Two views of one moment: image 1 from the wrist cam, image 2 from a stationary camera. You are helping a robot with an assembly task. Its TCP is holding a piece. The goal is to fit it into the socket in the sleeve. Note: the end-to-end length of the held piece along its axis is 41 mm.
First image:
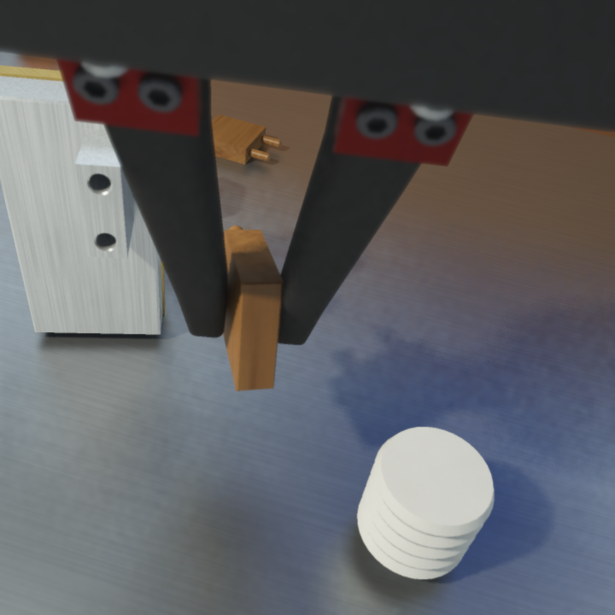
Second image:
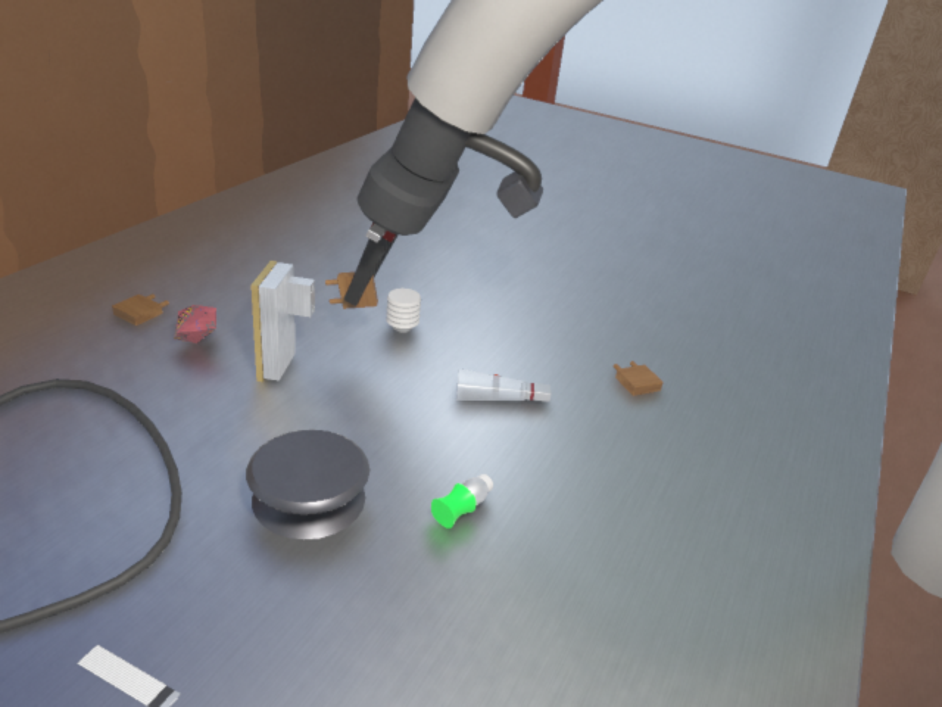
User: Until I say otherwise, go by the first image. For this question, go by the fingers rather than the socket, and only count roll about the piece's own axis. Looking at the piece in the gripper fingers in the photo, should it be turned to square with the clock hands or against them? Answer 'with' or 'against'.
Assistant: with
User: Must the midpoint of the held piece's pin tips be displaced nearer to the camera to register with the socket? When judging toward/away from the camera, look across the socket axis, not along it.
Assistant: yes
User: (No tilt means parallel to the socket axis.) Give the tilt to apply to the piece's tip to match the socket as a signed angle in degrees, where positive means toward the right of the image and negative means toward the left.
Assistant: +5°
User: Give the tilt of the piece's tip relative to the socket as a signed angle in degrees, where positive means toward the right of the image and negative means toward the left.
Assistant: -5°
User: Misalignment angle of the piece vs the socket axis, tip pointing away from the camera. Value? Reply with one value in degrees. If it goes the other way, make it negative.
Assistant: 12
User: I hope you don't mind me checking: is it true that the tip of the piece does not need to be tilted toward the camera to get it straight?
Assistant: No
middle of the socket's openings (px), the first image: (103, 214)
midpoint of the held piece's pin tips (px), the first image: (234, 261)
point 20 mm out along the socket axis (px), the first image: (92, 259)
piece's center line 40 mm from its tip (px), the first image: (257, 336)
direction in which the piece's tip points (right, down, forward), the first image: [-0.24, -0.52, 0.82]
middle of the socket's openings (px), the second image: (312, 298)
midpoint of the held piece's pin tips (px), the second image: (327, 292)
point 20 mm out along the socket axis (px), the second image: (336, 302)
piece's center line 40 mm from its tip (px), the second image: (373, 288)
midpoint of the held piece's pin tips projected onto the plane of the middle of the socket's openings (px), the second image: (325, 291)
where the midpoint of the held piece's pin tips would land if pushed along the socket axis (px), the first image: (234, 256)
